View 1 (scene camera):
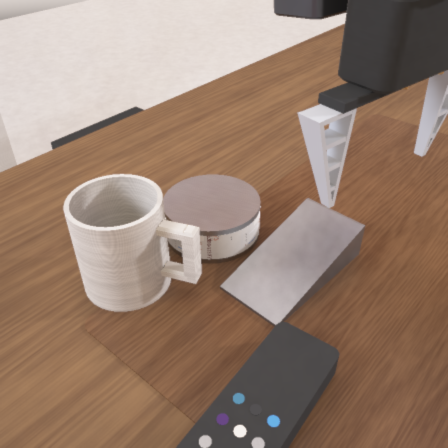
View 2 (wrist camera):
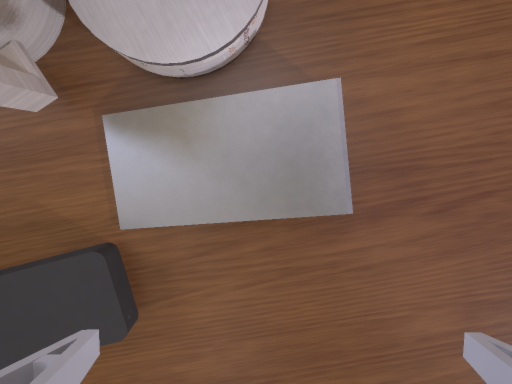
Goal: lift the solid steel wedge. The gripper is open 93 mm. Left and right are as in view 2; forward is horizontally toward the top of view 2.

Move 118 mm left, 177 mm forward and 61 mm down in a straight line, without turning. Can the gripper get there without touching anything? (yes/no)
no
